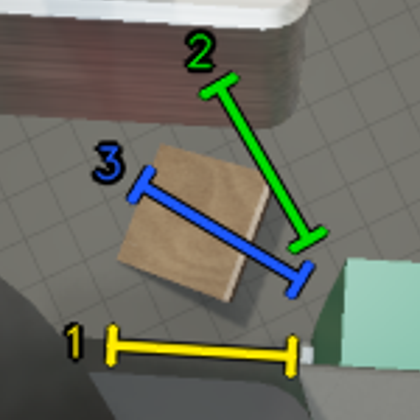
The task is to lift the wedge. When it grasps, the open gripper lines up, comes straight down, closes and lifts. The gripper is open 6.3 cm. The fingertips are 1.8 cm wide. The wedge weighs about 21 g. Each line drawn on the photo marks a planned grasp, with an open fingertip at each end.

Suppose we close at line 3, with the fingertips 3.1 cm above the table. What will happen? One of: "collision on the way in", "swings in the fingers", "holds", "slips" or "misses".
misses
